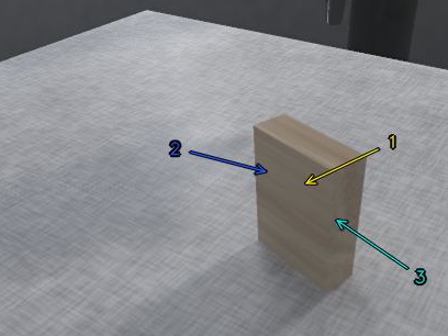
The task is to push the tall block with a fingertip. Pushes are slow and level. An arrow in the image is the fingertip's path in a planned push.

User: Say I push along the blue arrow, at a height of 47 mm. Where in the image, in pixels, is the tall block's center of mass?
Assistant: (305, 203)

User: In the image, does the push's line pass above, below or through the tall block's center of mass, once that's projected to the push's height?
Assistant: Through it

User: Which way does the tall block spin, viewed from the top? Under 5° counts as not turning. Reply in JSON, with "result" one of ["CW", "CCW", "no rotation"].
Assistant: {"result": "no rotation"}
